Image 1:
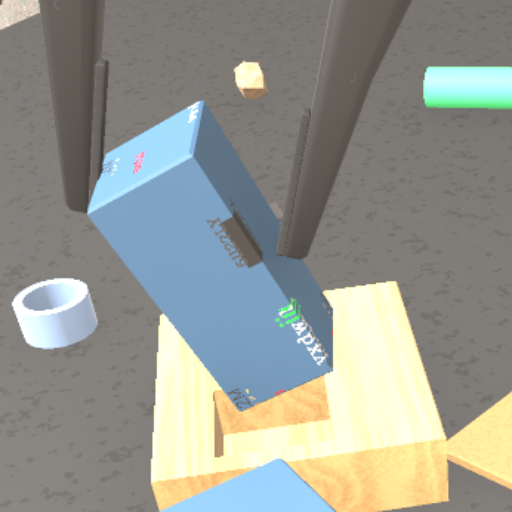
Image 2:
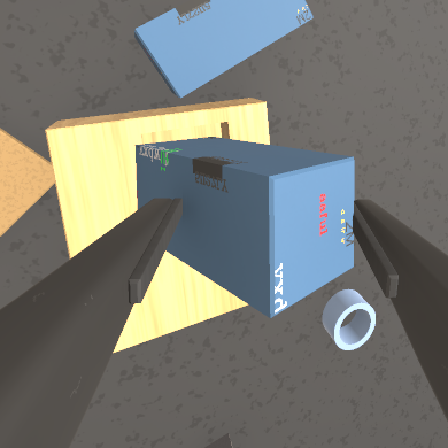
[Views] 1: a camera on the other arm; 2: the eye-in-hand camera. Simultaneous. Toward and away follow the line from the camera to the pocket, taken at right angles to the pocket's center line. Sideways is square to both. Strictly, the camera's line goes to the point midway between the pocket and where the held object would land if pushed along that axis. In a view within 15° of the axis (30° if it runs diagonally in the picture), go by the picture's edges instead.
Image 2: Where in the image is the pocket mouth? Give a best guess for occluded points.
(191, 167)

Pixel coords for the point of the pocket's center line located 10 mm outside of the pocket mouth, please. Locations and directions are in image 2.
(195, 174)

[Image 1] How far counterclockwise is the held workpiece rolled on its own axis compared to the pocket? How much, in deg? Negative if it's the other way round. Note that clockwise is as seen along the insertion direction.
-7

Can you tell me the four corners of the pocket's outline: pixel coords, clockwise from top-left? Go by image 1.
(213, 391), (324, 374), (335, 439), (214, 457)

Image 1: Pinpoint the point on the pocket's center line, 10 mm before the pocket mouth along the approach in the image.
(266, 385)

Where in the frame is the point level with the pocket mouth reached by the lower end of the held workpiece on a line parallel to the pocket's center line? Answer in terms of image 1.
(296, 413)

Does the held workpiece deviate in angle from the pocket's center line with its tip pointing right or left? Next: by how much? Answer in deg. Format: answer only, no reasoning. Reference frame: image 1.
Right, 22°

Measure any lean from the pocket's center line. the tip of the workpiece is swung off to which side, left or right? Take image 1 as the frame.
right

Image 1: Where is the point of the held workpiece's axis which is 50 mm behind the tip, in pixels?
(183, 209)

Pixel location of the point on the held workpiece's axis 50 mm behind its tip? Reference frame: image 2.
(272, 213)

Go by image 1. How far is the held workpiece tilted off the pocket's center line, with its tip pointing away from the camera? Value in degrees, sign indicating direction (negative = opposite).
1

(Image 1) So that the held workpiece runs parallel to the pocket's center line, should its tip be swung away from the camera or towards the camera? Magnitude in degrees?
Towards, 1°

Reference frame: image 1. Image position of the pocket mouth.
(271, 414)

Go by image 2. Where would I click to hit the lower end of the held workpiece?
(177, 180)

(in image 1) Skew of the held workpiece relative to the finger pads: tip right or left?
Right

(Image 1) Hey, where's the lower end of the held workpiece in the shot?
(288, 360)

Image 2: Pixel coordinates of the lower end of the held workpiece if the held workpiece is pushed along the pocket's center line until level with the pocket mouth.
(172, 167)

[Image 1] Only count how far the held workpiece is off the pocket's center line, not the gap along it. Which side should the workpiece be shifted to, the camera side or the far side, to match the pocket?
The far side, 1.7 mm.

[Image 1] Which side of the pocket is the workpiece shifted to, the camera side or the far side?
The camera side, 1.7 mm.

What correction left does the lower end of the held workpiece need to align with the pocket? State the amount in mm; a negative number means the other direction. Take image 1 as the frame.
7.2

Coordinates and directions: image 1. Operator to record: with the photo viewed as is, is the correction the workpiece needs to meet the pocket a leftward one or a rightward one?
Leftward
